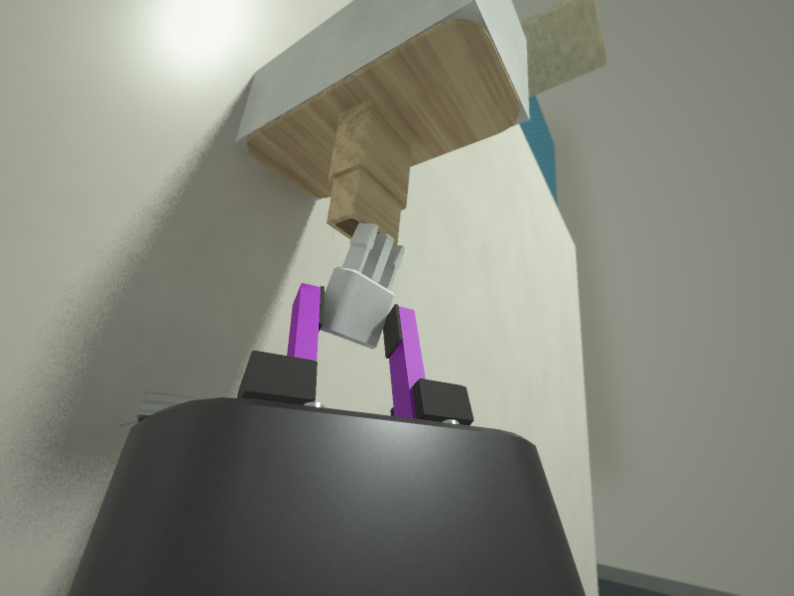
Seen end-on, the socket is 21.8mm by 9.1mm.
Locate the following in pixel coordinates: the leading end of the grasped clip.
(383, 235)
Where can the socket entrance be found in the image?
(363, 235)
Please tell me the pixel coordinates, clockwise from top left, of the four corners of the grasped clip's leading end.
(358, 222), (375, 223), (405, 248), (389, 246)
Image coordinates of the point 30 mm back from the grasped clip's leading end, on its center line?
(353, 316)
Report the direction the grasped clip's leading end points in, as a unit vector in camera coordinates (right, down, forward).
[0.33, -0.93, 0.16]
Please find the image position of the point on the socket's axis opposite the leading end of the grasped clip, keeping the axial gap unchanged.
(362, 238)
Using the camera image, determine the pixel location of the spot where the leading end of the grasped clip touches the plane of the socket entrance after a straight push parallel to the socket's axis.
(383, 232)
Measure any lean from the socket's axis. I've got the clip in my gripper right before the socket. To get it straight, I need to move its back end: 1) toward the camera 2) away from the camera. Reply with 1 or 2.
1
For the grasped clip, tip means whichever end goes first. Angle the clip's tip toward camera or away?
away
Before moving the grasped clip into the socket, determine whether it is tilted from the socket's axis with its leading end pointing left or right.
Right
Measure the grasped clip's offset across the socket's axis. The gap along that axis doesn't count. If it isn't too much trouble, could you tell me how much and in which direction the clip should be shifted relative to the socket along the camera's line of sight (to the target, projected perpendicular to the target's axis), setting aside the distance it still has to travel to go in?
4 mm away from the camera
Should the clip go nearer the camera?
No
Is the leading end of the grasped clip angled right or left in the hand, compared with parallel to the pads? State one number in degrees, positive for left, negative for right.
-8.5
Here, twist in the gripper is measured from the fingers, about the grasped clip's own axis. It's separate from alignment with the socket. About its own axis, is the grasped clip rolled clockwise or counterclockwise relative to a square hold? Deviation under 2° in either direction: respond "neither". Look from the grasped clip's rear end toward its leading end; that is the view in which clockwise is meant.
Clockwise
